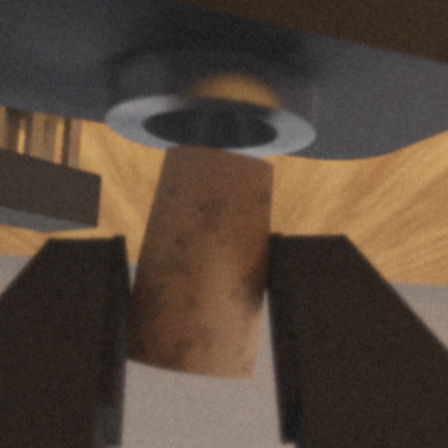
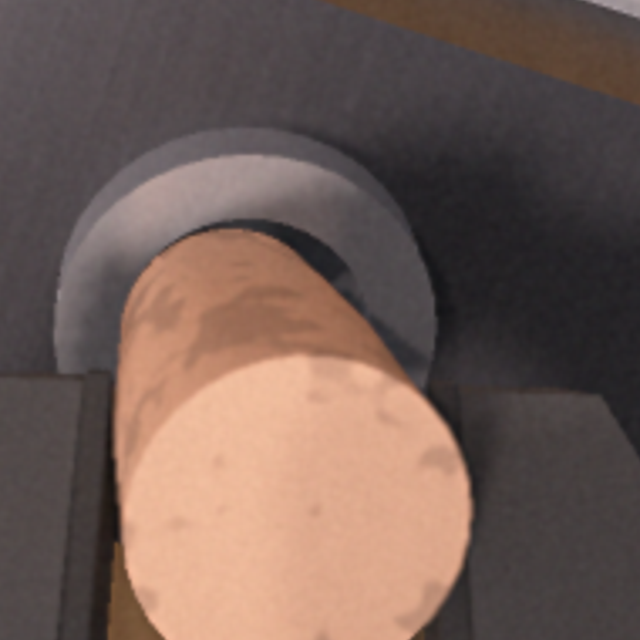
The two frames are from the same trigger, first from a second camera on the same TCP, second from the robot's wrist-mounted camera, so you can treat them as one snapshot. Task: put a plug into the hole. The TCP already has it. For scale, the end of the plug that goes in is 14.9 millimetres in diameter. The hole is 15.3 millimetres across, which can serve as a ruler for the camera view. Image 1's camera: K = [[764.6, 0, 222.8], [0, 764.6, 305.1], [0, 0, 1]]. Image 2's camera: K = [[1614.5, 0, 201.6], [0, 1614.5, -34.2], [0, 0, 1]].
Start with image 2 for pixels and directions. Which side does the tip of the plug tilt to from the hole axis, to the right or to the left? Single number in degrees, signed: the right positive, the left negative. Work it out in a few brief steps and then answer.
Tip at [225, 330]
20 mm back along its center line: [283, 483]
If it were straight, that would be at [245, 528]
The difference has a component of 42.7 px to the right
At about 21.07 px/mm, that's 42.7 / 21.07 = 2.0 mm
Its back end leans asin(2.0 / 20) = 6° that way, so its tip points to the left
Answer: -6
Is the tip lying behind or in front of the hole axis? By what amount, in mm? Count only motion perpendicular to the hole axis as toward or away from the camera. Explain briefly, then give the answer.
Image 2: tip at [225, 330], hole at [245, 334]
Image 1: tip at [220, 157], hole at [210, 131]
Let g be the gap along the axis, d the offset away from image 2's camera, and s the offset to the right in image 2
s ≈ -1.2 mm
In image 2 it looks -0.4 mm out along the axis: 0.46 g + 0.89 d + 0.01 s = -0.4
In image 1 it looks 2.9 mm out along the axis: 0.96 g - 0.28 d + 0.03 s = 2.9
Solving: g = 2.5 mm, d = -1.8 mm
Answer: In front, 1.8 mm
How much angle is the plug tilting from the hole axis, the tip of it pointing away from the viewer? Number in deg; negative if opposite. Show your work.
If it were straight, the plug would be seen about 27° from end-on
It's seen about 22° from end-on
Its back end leans 27 - 22 = 5° toward the viewer, so its tip points away from the viewer
Answer: +5
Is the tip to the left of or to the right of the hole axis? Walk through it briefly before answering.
Tip at [225, 330], hole at [245, 334]
Gap along the axis ≈ 2.5 mm
Pushed straight in, it lands at [223, 311]
Its miss has a component of 19.1 px to the left
Scale that way ≈ 16.34 px/mm
Offset = 19.1 / 16.34 = 1.2 mm
Answer: Left
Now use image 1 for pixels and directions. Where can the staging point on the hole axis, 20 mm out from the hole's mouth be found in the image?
[197, 308]
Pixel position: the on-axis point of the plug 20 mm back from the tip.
[192, 330]
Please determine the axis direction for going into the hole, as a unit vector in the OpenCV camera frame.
[0.07, -1.00, 0.06]
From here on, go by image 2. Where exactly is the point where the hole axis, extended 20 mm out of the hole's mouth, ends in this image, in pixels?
[269, 525]
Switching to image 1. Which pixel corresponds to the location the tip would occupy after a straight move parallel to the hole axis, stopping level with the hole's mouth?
[222, 136]
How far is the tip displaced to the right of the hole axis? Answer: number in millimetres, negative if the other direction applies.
+1.3
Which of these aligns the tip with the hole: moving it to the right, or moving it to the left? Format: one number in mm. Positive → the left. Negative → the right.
+1.3
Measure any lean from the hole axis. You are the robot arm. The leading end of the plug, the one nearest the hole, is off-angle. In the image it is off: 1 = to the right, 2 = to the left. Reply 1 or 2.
1
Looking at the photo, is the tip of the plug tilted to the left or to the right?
To the right.
